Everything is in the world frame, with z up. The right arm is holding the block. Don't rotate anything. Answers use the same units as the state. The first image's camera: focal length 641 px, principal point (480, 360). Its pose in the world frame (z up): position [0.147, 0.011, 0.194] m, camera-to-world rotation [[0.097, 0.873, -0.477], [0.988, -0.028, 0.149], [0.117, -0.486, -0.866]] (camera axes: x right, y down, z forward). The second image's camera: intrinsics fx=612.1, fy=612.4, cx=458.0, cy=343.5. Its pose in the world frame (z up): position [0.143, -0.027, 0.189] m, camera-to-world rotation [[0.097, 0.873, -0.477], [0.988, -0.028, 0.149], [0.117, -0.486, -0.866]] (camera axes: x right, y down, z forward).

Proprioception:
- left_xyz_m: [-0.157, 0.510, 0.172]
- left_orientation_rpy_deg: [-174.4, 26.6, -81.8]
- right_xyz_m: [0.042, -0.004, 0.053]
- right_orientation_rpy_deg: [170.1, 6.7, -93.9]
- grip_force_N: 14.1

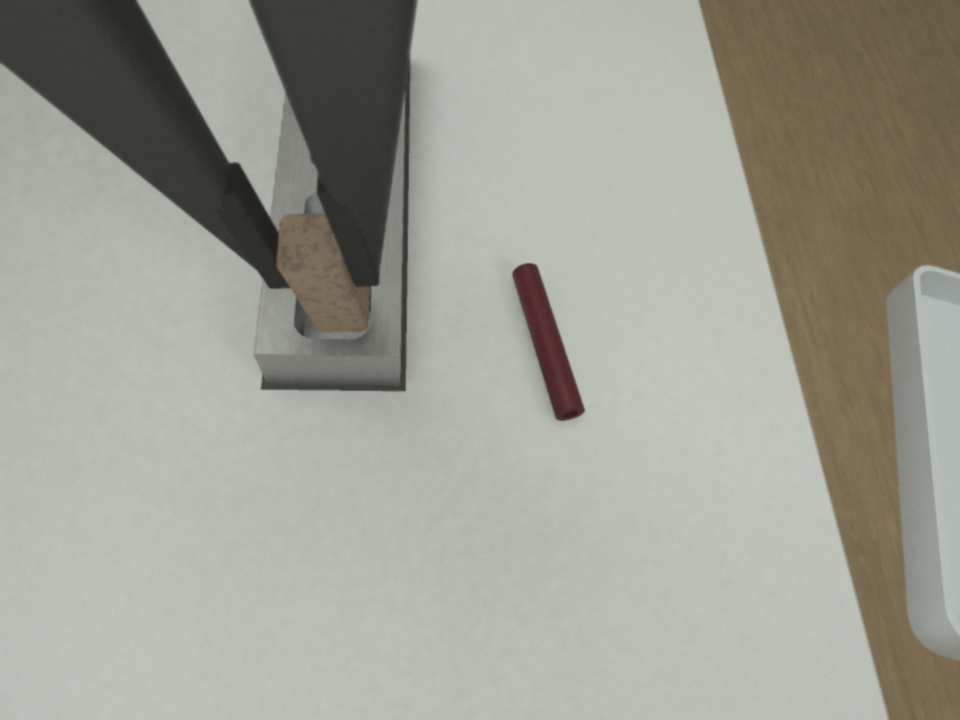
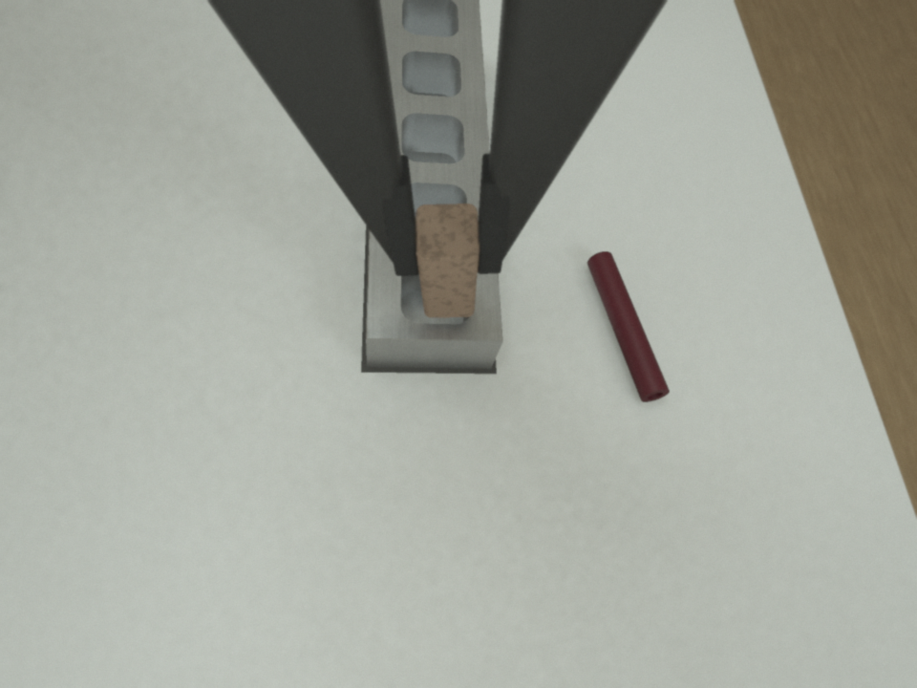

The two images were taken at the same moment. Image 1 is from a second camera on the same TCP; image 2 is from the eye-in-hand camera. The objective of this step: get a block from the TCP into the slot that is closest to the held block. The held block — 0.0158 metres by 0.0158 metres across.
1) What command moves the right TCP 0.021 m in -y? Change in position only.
[0.000, -0.021, 0.000]
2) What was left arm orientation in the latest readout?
[-174.4, 26.6, -81.8]
